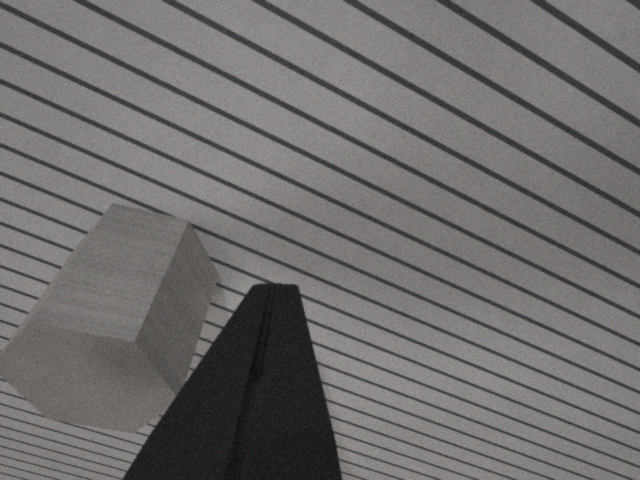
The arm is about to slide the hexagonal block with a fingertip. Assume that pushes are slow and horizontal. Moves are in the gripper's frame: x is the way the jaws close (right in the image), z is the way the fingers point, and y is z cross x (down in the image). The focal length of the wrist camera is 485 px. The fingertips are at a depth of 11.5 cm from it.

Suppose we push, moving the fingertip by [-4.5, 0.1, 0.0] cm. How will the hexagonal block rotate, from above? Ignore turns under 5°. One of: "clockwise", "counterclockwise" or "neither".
counterclockwise

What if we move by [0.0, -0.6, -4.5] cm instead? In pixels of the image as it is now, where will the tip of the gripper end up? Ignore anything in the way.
[240, 461]

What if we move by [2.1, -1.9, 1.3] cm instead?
[367, 191]
